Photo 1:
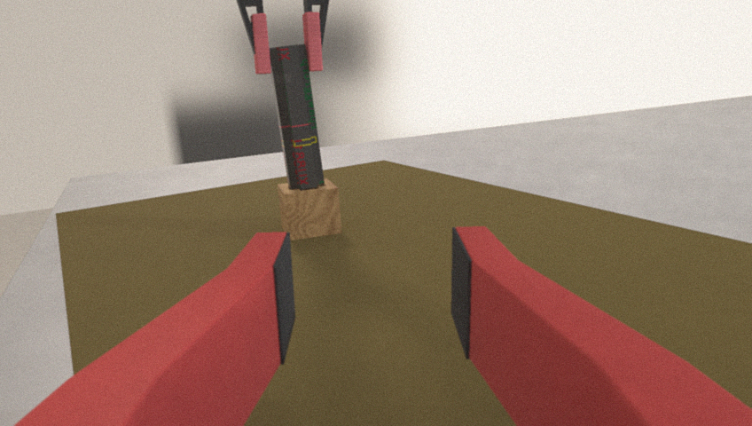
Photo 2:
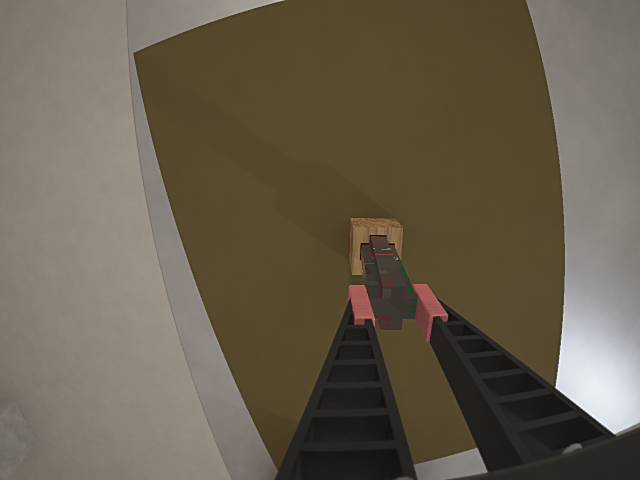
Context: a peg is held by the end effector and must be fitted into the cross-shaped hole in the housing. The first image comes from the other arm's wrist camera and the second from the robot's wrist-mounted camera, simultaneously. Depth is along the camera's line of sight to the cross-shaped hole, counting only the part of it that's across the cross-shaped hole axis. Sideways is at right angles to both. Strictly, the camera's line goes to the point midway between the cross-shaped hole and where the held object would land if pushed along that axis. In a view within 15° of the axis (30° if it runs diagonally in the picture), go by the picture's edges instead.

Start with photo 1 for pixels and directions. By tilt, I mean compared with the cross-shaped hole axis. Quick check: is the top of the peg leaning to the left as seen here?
Yes.

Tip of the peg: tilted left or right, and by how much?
Right by 3°

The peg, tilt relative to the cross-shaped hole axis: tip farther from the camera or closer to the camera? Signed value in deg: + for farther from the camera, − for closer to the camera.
0

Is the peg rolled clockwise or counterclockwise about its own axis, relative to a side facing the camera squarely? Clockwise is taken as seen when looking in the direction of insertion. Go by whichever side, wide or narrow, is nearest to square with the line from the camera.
counterclockwise

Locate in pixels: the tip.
(306, 184)

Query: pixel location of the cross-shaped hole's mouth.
(306, 186)

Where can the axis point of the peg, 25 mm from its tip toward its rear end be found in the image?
(300, 142)

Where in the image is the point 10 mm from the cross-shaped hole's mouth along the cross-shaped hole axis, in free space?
(305, 169)

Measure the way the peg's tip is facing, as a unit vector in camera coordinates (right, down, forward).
[0.11, 0.96, 0.26]

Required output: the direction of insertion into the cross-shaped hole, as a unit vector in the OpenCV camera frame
[0.07, 0.97, 0.25]

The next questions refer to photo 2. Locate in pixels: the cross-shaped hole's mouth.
(377, 251)

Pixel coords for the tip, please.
(377, 251)

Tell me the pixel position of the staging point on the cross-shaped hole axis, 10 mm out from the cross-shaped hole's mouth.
(379, 256)

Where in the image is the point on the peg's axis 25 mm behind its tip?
(381, 265)

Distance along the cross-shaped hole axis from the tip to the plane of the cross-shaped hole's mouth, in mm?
0.7 mm

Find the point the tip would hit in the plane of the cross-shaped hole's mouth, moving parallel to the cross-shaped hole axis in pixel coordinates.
(377, 251)

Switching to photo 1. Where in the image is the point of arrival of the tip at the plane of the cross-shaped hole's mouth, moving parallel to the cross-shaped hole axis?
(306, 186)
